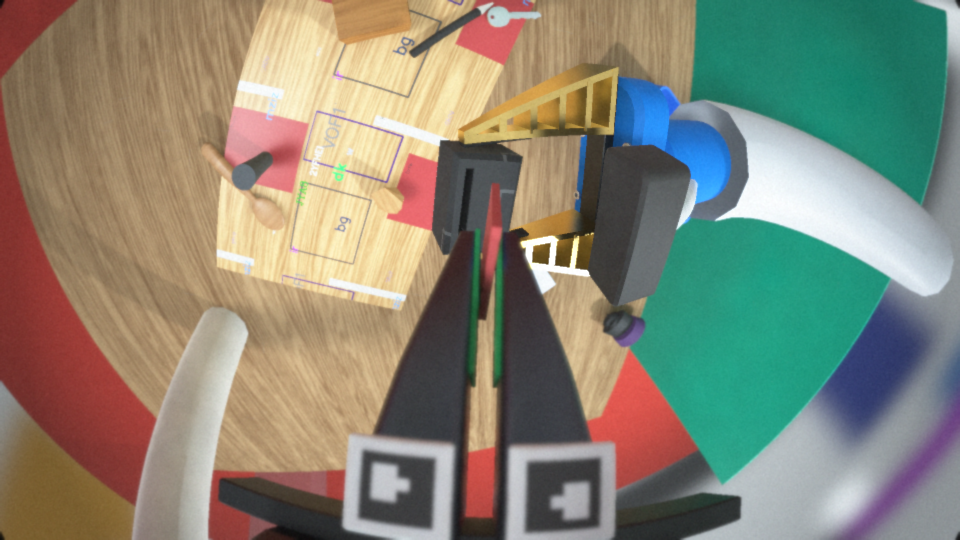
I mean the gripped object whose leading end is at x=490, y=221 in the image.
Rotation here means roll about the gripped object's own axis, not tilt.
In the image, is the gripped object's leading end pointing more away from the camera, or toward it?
away
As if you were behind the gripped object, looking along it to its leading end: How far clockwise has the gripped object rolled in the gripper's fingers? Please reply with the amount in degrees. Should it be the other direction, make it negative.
6
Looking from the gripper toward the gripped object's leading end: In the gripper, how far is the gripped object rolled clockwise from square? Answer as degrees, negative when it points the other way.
6
